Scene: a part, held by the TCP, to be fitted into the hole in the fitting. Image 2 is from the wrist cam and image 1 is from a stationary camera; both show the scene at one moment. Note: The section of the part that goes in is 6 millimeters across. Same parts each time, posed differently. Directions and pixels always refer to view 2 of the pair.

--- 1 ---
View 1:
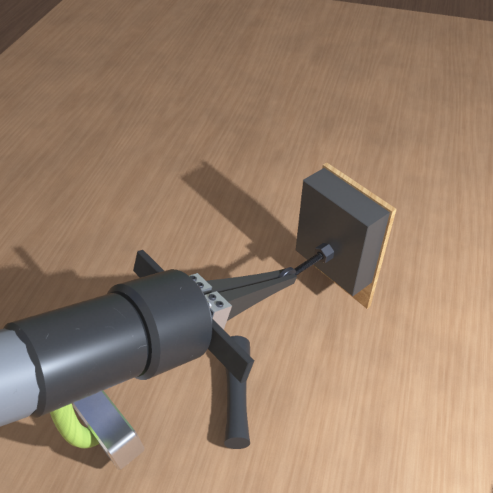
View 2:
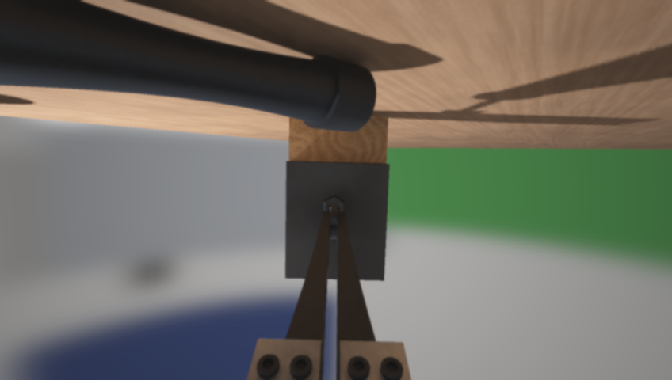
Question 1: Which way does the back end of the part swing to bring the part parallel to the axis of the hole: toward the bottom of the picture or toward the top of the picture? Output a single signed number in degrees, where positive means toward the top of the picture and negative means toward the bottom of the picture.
0

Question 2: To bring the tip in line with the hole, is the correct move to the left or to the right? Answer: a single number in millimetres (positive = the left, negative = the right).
0
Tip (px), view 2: [334, 208]
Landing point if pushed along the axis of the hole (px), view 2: [334, 208]

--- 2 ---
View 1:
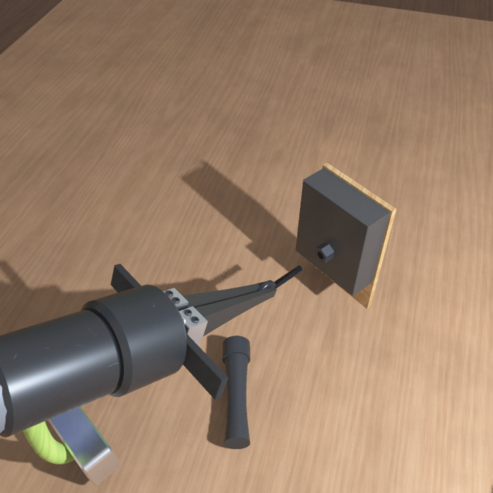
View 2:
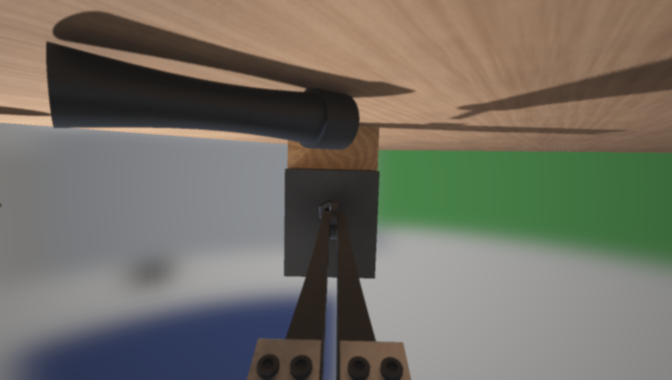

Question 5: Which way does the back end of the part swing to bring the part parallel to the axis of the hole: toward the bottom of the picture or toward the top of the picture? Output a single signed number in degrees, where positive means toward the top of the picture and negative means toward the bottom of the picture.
0

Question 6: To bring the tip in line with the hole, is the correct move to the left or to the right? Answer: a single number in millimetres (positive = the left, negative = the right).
4
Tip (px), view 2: [334, 208]
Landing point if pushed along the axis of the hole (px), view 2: [334, 204]

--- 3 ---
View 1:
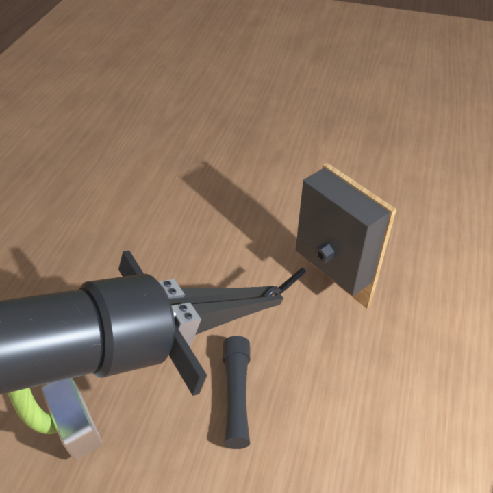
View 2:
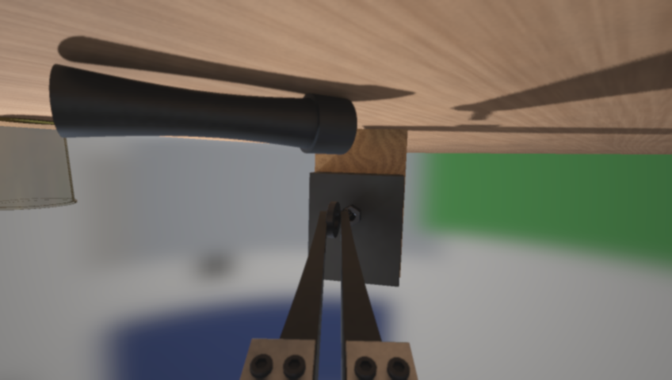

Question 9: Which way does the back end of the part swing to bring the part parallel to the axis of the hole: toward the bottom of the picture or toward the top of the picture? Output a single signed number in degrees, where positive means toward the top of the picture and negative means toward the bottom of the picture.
-5

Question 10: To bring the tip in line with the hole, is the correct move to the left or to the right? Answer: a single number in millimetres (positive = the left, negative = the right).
0
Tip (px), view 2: [347, 213]
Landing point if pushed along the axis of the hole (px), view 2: [351, 208]

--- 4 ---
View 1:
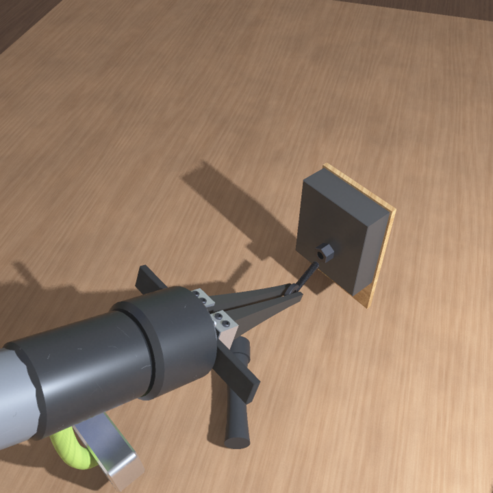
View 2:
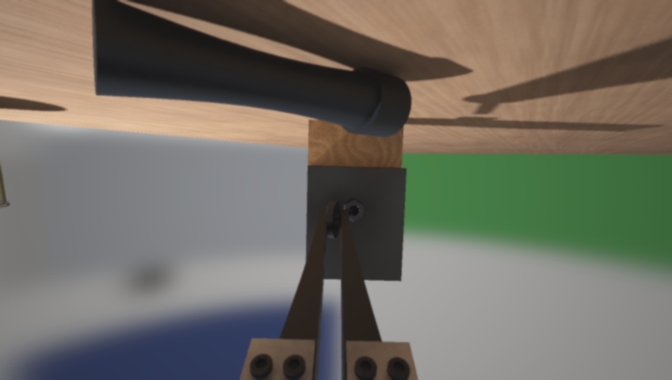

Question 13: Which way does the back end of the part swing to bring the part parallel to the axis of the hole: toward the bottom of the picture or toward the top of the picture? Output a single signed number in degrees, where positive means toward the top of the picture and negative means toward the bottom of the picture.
-4

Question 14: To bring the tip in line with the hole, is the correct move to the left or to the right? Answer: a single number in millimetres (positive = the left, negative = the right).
-5
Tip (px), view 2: [348, 212]
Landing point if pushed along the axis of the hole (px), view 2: [347, 210]

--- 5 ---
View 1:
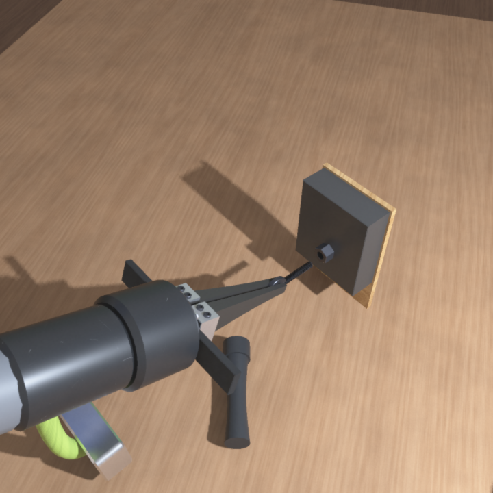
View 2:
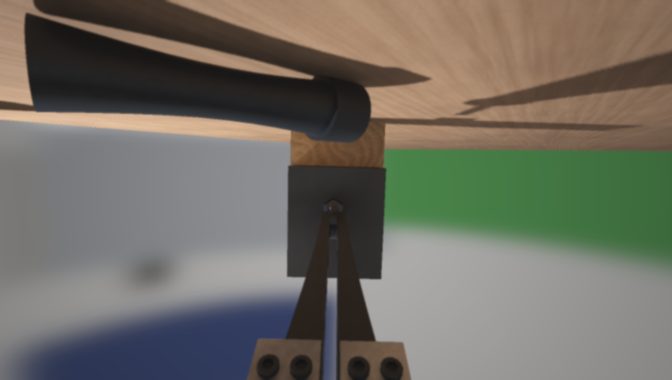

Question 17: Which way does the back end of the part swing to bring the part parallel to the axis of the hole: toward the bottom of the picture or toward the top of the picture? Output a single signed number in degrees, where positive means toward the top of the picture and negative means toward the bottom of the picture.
0

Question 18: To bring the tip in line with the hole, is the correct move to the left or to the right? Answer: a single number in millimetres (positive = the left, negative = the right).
0
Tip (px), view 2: [334, 208]
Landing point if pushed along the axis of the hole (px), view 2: [334, 205]
